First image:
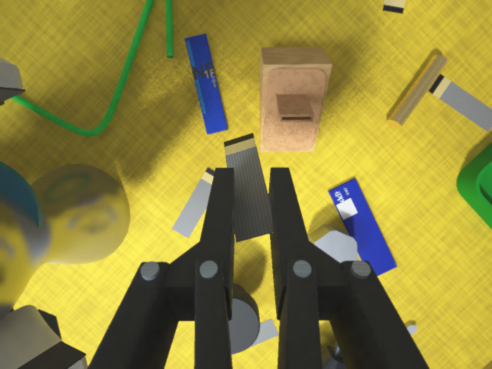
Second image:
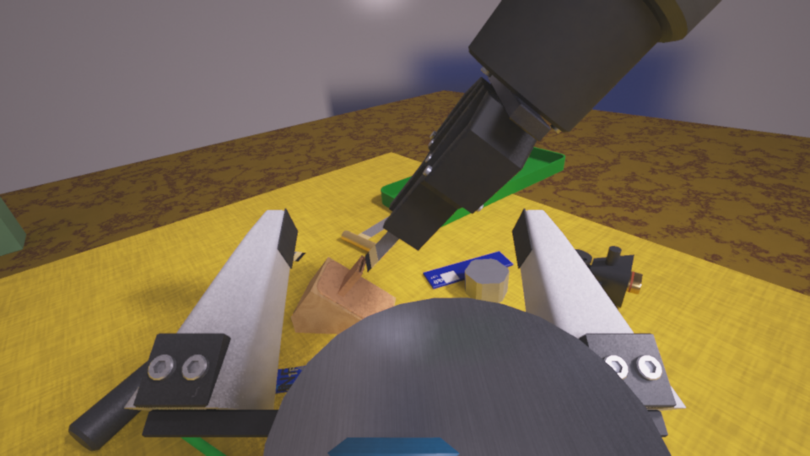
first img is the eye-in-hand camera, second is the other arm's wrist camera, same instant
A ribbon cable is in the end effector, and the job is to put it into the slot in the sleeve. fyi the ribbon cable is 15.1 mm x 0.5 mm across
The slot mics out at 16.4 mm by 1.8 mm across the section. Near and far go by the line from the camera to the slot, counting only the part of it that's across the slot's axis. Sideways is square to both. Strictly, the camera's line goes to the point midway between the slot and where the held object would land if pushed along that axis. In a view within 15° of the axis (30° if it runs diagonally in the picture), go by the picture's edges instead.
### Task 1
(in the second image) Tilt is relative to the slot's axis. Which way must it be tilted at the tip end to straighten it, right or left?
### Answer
right

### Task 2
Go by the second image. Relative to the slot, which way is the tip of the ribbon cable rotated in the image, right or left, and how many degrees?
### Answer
Left, 3 degrees

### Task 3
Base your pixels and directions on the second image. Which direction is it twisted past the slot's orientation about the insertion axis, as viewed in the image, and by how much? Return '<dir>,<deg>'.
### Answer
counterclockwise,16

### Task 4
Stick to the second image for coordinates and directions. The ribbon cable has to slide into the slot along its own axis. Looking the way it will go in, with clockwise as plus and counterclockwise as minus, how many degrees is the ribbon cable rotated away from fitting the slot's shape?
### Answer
-16°

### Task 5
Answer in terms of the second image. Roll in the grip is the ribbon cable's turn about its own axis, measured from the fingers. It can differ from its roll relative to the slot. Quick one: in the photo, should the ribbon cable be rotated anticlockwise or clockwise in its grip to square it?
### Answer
It should be rotated clockwise in its grip.

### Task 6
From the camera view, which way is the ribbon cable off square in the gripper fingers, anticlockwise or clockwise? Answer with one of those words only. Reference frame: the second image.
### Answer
anticlockwise

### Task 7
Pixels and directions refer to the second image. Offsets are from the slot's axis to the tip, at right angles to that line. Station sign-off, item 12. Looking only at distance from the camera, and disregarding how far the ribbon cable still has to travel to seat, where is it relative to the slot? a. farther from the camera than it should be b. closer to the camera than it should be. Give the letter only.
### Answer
b

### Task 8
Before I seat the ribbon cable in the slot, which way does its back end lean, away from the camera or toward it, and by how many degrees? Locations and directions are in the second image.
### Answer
Away from the camera, by 8 degrees.
